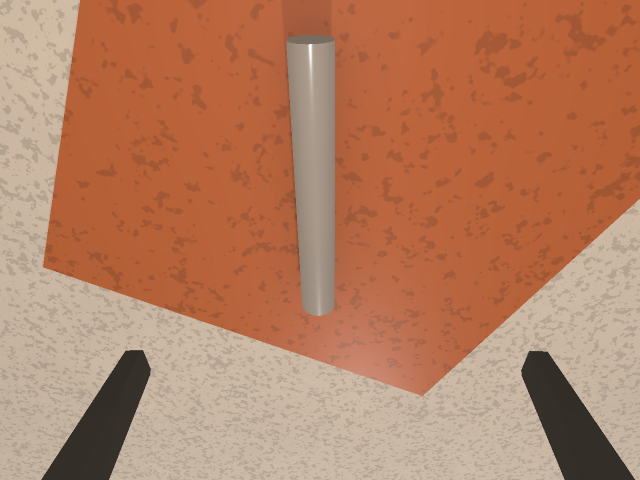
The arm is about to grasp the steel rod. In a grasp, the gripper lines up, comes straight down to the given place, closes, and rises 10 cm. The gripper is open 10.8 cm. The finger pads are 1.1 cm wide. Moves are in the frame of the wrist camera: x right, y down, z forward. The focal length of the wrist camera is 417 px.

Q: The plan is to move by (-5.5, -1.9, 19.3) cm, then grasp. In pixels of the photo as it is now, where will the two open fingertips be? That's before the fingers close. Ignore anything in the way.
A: (180, 261) and (324, 260)

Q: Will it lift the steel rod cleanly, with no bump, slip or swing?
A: No

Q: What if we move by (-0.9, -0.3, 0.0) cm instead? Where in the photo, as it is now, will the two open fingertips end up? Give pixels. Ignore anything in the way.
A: (117, 349) and (494, 349)
